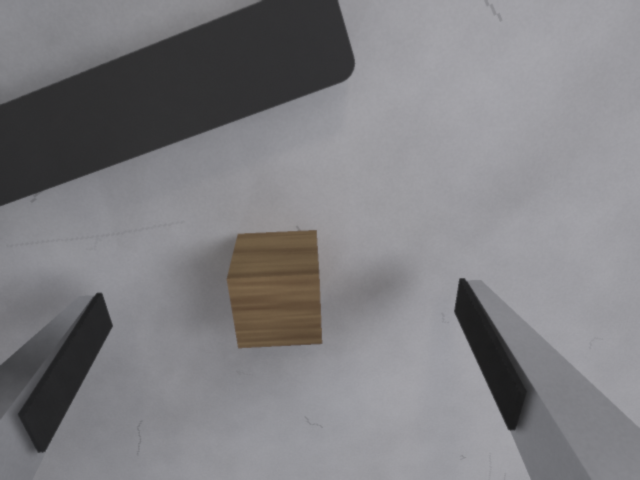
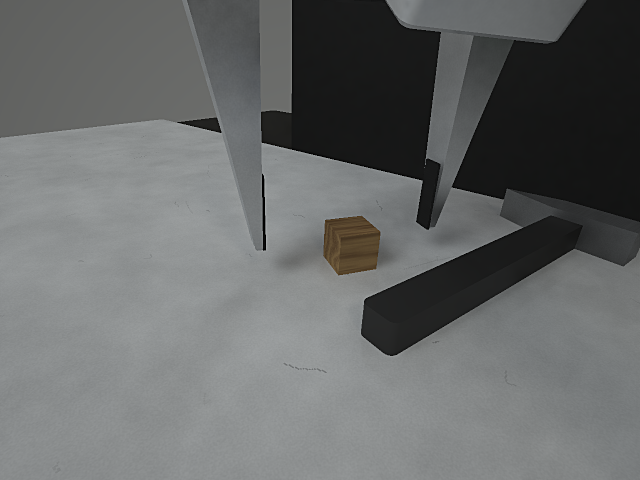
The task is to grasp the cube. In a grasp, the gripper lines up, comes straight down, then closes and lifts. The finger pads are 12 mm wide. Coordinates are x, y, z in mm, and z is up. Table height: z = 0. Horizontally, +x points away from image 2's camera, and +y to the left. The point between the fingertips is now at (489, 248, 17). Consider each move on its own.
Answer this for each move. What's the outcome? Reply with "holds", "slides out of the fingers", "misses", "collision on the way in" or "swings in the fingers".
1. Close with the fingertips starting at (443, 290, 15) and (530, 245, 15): slides out of the fingers
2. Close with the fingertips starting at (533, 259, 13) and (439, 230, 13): collision on the way in
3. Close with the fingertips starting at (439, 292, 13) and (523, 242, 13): slides out of the fingers
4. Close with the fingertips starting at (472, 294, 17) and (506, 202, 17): holds
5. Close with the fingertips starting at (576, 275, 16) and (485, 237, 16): collision on the way in
